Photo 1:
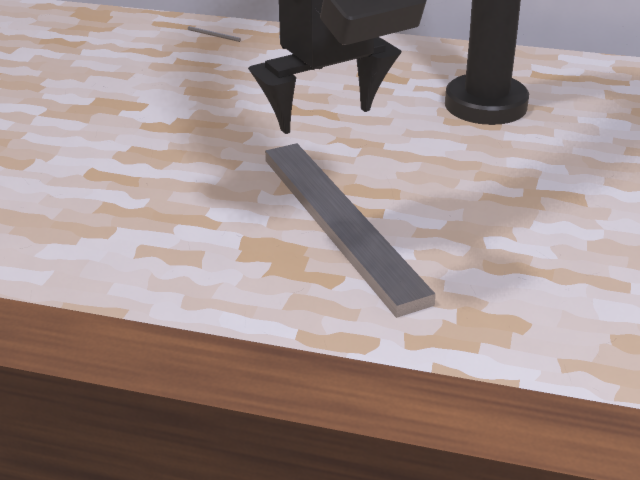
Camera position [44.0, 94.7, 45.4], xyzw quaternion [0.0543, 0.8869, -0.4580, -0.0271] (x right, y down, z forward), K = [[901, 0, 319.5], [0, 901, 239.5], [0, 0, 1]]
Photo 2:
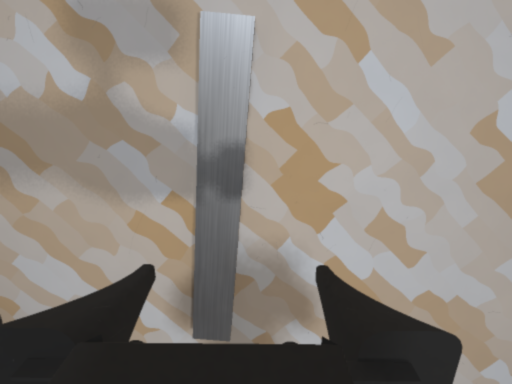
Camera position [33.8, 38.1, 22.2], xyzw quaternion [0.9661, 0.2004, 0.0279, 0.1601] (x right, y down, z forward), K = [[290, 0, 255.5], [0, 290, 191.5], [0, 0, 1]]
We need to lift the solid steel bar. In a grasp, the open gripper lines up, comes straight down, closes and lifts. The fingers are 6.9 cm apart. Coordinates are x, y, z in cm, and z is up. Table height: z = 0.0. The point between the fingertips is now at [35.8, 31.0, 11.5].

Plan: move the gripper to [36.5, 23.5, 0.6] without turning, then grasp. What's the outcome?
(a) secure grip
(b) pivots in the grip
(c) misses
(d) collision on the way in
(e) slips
b
